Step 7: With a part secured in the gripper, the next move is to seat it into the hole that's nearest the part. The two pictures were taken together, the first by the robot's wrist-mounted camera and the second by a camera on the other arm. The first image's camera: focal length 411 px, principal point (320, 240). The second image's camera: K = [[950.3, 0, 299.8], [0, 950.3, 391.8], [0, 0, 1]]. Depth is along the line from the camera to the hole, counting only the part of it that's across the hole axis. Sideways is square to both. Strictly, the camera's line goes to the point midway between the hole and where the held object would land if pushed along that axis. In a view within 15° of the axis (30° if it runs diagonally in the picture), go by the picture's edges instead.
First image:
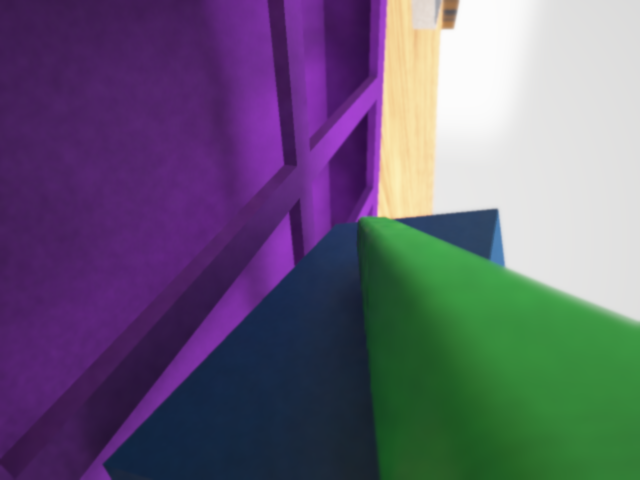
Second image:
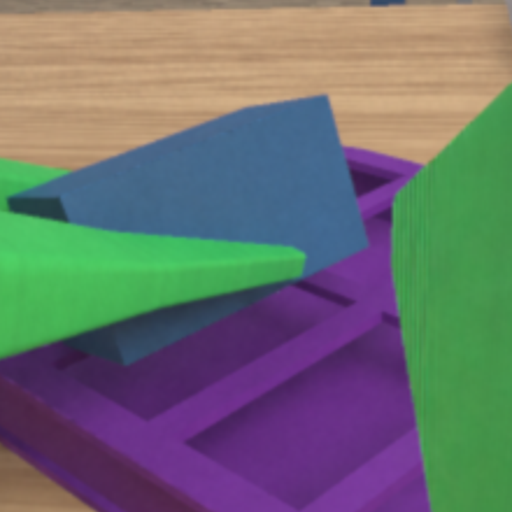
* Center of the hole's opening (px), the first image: (239, 366)
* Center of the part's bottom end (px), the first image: (290, 379)
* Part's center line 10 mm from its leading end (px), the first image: (348, 385)
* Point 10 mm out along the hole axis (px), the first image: (298, 383)
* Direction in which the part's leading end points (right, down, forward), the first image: [-0.87, 0.07, 0.48]
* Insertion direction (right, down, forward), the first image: [-0.94, -0.16, 0.30]
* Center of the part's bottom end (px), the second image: (217, 296)
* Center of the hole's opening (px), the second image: (209, 331)
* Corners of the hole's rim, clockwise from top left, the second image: (49, 364), (257, 262), (358, 301), (147, 421)
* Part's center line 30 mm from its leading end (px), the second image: (166, 146)
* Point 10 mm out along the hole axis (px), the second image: (204, 287)
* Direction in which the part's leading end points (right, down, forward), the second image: [0.28, 0.89, 0.37]
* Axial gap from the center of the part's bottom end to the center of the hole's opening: 7.9 mm
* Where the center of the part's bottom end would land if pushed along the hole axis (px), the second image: (220, 331)
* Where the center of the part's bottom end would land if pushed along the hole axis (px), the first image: (245, 366)
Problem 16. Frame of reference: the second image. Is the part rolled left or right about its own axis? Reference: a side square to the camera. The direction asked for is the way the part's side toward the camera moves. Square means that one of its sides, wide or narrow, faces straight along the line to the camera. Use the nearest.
Right
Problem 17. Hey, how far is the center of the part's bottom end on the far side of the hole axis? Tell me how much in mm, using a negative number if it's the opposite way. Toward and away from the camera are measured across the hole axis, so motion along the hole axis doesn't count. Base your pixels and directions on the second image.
-0.4
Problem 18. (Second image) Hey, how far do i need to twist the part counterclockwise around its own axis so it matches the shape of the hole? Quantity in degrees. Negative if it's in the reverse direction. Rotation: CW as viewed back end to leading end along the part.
9
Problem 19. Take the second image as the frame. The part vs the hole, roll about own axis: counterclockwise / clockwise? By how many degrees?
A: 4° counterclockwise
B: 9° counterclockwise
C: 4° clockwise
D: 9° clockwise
D
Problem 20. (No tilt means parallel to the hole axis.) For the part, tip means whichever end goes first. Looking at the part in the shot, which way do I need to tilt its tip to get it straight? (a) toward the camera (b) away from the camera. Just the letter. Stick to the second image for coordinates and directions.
b
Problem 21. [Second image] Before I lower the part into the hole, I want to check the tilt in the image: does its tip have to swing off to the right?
No
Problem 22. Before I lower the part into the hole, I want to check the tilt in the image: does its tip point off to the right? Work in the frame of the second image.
Yes
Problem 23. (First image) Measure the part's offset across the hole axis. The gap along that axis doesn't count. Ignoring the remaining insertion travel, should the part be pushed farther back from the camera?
No.
